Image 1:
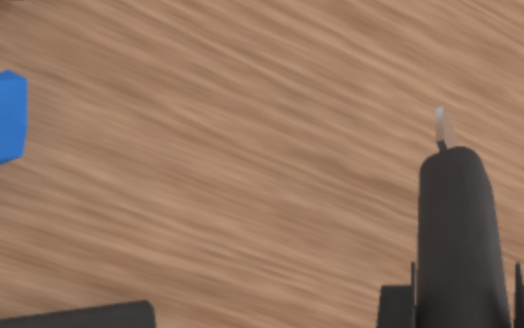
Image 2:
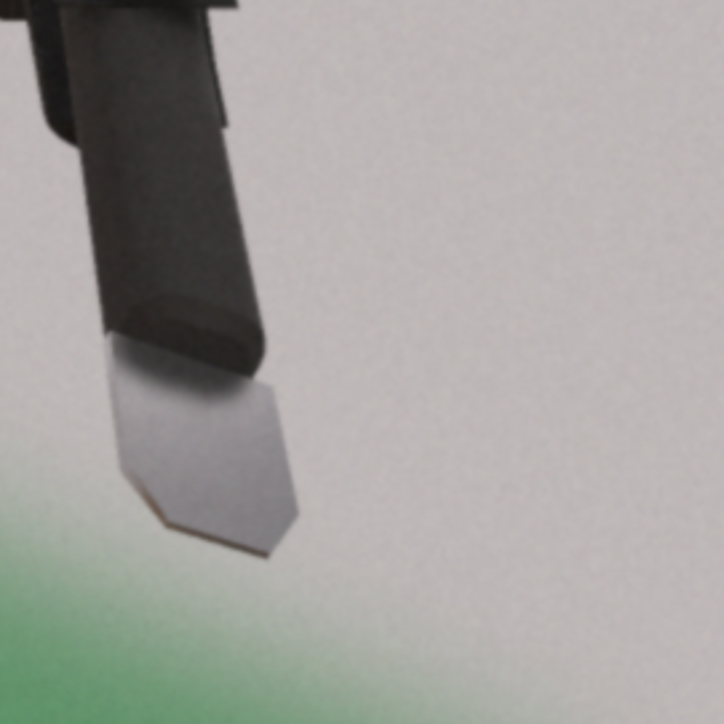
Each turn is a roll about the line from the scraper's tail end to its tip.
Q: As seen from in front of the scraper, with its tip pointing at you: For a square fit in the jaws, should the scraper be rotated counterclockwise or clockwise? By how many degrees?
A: counterclockwise, 21°
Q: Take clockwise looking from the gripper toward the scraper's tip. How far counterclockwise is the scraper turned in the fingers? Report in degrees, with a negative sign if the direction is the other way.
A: 21
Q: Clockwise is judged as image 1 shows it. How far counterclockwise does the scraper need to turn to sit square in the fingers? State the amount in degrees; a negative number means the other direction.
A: -21
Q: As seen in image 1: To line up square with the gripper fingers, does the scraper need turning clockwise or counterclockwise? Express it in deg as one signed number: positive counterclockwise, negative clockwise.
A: -21
